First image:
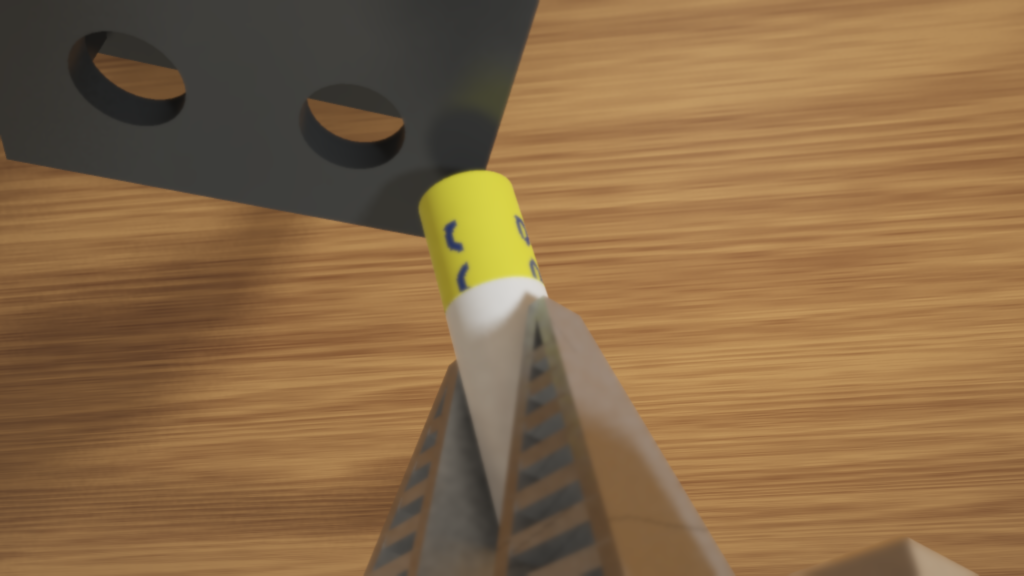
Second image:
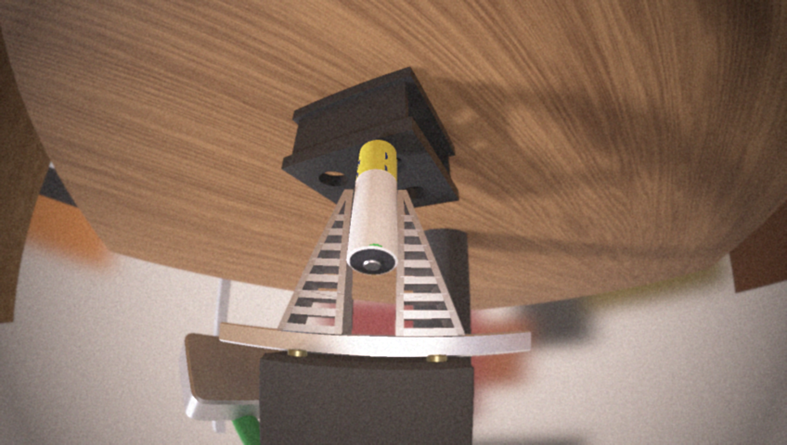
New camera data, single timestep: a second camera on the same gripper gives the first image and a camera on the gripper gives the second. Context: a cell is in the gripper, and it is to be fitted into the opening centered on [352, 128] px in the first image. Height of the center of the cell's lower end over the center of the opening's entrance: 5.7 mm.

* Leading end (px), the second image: (378, 154)
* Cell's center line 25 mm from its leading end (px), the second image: (375, 199)
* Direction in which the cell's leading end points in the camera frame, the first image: [-0.26, -0.86, 0.44]
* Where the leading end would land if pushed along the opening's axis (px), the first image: (466, 173)
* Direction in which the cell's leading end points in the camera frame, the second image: [0.00, -0.75, 0.66]
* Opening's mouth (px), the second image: (389, 165)
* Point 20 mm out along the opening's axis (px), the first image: (331, 224)
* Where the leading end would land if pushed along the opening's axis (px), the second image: (378, 142)
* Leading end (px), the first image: (465, 198)
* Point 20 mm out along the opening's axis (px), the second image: (388, 206)
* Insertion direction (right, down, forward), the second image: [0.01, -0.94, 0.35]

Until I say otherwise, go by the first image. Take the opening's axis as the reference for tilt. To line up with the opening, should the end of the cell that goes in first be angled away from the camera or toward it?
away

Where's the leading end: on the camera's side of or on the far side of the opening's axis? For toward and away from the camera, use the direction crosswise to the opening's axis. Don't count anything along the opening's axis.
Far side

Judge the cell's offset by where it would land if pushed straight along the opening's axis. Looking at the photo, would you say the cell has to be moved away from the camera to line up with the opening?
No
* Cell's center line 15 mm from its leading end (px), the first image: (490, 285)

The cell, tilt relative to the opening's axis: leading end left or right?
Left

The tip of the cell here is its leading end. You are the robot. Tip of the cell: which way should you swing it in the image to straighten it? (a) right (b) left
a
